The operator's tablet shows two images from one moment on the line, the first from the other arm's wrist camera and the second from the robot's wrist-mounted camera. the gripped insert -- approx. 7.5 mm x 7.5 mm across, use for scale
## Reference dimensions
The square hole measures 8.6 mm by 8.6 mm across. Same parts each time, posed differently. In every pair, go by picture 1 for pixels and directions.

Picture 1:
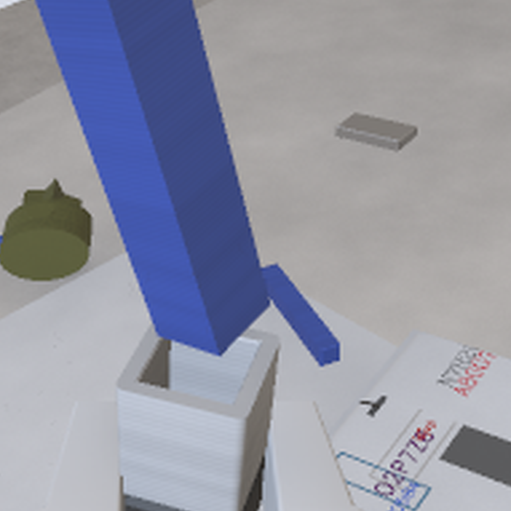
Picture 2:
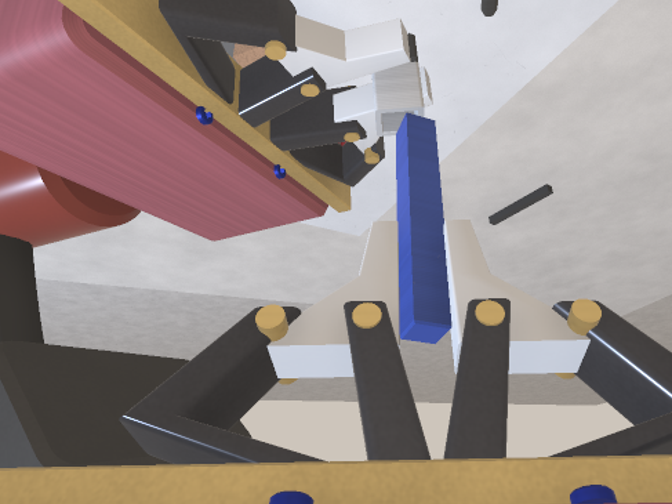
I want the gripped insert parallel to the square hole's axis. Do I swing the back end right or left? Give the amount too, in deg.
right, 16°
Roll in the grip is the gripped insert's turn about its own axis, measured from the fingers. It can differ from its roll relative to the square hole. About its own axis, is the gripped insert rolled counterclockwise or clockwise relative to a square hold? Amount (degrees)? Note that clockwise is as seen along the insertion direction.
clockwise, 21°
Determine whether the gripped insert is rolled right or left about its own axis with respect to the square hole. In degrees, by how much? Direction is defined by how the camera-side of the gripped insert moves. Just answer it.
left, 21°
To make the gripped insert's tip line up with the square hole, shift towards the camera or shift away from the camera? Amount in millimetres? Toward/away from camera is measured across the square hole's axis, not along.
towards, 3.5 mm
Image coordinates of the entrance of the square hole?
(200, 360)
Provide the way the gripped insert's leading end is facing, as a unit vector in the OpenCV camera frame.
[0.28, 0.72, 0.64]

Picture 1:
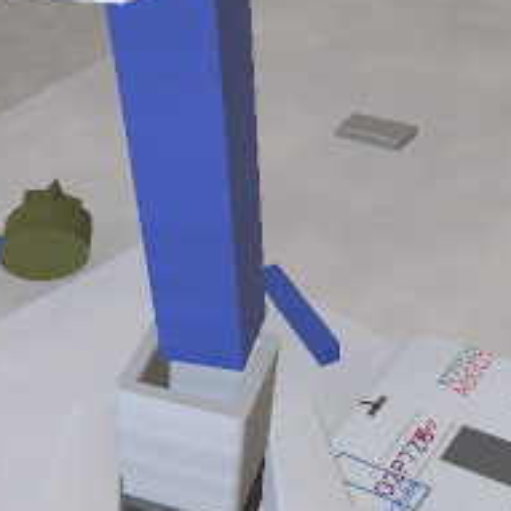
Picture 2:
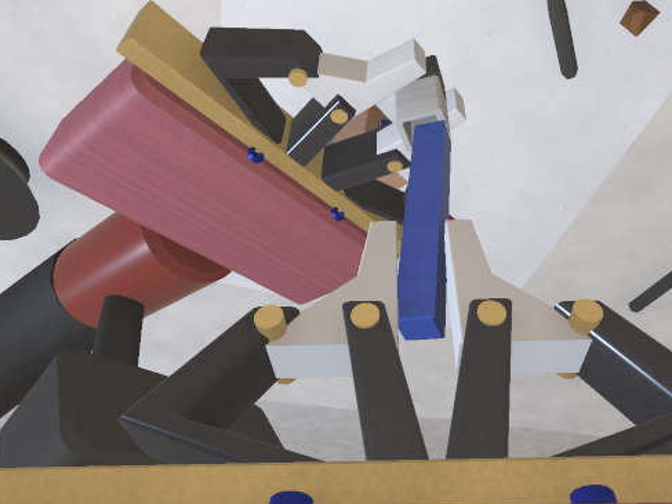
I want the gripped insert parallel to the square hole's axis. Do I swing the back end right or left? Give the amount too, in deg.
right, 7°
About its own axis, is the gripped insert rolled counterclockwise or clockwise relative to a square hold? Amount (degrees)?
counterclockwise, 16°
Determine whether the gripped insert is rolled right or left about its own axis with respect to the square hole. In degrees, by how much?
0°
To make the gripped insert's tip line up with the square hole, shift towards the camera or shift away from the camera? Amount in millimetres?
towards, 2.0 mm
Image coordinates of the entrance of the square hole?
(200, 360)
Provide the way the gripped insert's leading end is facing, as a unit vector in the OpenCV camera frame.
[0.12, 0.69, 0.71]

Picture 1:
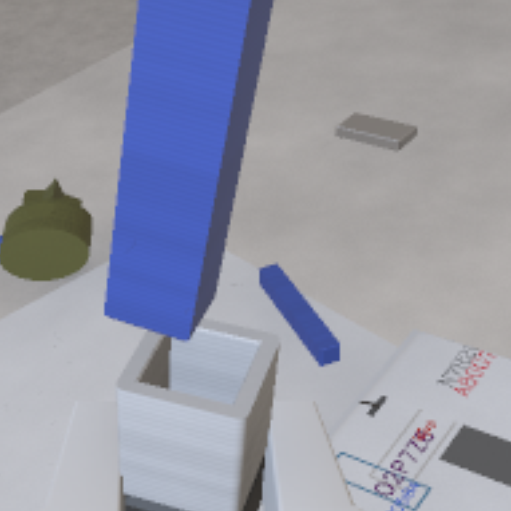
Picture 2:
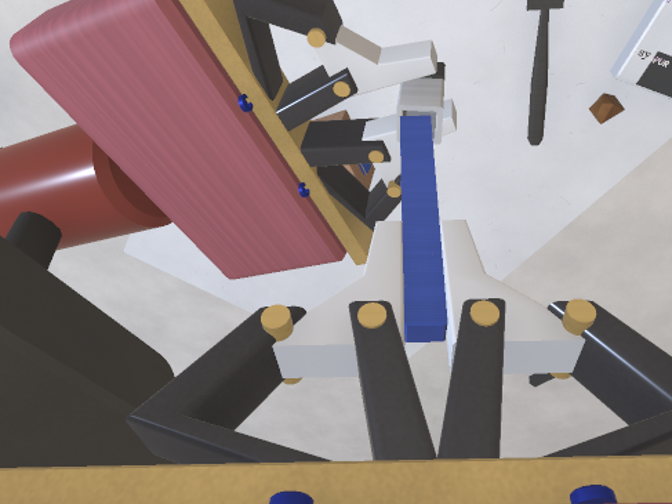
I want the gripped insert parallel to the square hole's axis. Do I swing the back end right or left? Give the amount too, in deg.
left, 7°
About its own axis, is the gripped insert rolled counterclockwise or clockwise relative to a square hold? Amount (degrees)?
0°
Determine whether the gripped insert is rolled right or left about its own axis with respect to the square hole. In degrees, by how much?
0°
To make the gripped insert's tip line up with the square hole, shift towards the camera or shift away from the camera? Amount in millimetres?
towards, 0.3 mm
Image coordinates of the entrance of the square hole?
(200, 360)
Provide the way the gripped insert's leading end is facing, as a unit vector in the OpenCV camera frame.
[-0.12, 0.76, 0.63]

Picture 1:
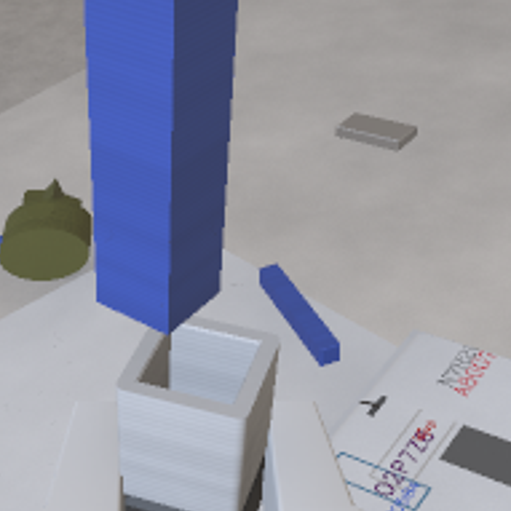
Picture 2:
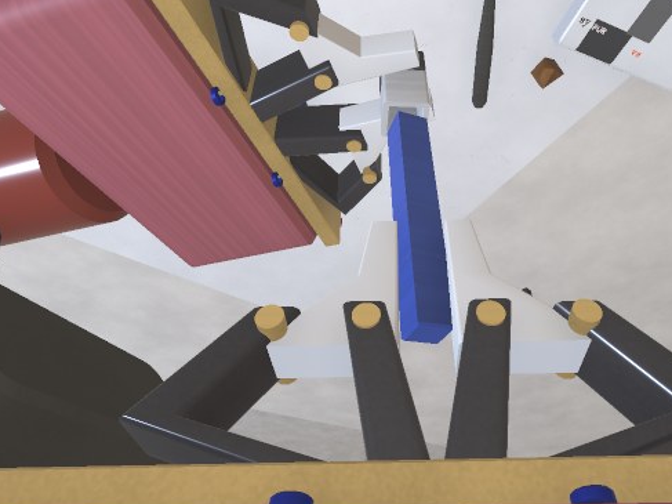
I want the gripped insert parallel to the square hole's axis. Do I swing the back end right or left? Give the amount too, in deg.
0°
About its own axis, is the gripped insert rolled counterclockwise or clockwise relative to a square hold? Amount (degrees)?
clockwise, 23°
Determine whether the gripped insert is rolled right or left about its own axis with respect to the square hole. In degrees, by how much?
left, 17°
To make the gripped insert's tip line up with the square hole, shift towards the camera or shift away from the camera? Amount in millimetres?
towards, 0.9 mm
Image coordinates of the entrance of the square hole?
(200, 360)
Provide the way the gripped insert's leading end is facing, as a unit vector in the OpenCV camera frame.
[-0.01, 0.74, 0.67]

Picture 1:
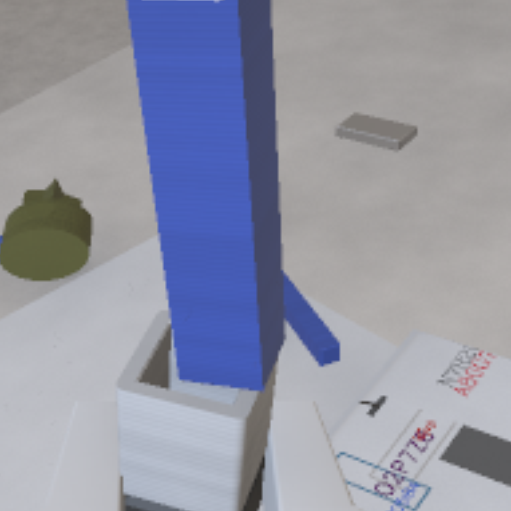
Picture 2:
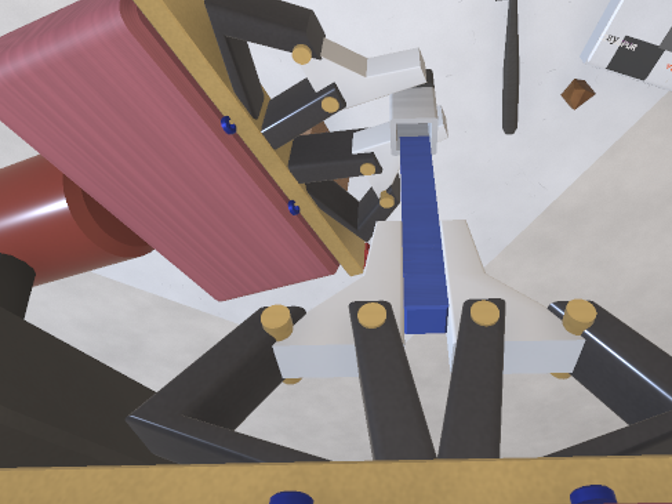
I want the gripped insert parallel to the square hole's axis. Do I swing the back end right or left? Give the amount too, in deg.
right, 7°
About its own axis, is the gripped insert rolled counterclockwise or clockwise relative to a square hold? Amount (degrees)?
0°
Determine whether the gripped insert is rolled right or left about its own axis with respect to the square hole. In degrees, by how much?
0°
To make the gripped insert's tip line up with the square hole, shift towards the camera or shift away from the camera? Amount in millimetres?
away, 0.6 mm
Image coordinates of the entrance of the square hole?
(200, 360)
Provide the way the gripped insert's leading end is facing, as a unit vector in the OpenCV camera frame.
[0.12, 0.75, 0.65]

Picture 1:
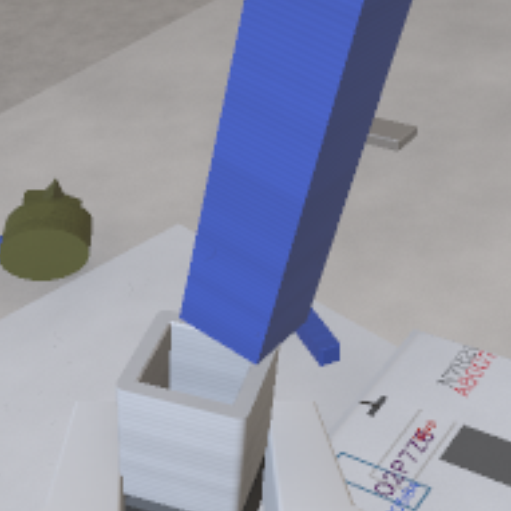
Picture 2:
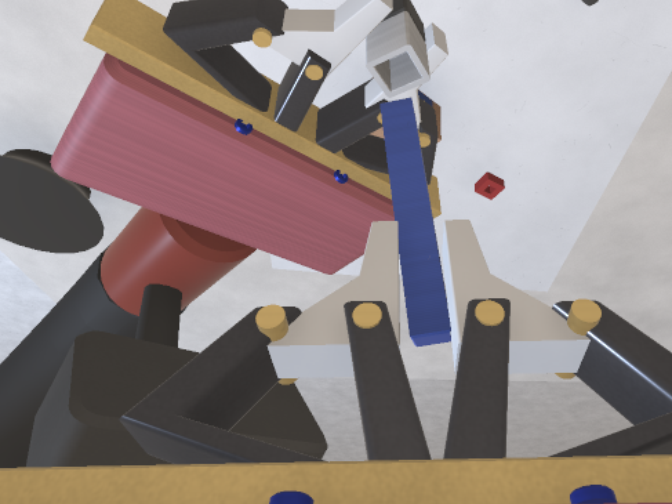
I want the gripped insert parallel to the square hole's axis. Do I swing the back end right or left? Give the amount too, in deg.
left, 8°
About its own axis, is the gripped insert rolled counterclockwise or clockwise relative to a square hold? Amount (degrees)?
counterclockwise, 9°
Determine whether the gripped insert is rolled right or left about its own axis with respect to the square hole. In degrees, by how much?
left, 18°
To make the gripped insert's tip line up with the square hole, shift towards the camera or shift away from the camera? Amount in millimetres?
away, 3.7 mm
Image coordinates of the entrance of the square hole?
(200, 360)
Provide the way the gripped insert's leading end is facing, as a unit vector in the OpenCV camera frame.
[-0.14, 0.69, 0.71]
